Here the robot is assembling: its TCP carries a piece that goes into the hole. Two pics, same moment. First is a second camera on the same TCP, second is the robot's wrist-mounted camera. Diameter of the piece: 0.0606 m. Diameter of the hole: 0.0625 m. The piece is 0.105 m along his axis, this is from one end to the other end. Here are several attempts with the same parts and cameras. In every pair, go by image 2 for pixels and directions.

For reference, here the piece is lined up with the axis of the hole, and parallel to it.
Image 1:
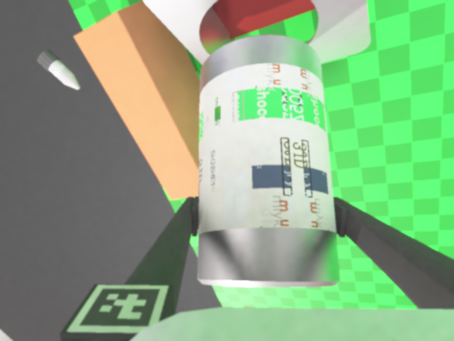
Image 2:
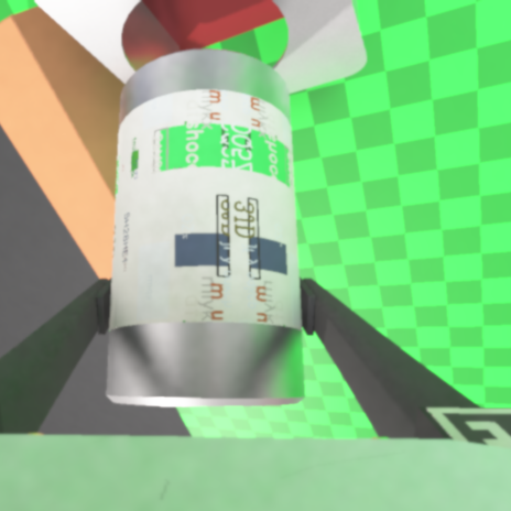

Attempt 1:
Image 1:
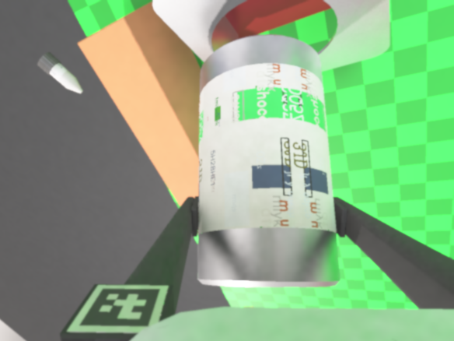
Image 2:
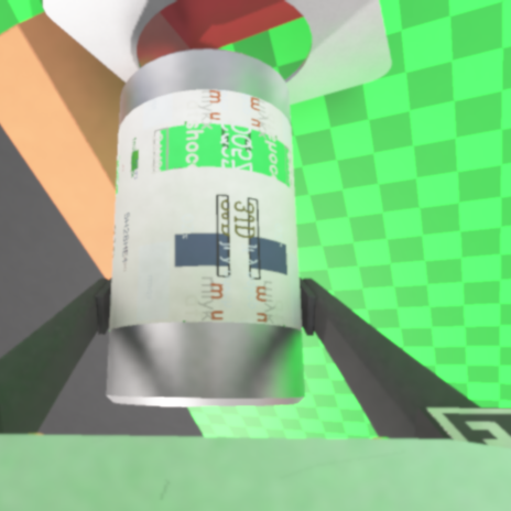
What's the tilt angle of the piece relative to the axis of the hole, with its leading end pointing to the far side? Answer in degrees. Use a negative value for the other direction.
2.0
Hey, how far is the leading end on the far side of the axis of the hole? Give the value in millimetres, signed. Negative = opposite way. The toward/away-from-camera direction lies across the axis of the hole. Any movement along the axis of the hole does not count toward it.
4.6
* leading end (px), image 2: (204, 102)
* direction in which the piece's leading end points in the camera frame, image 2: [0.01, -0.97, 0.25]
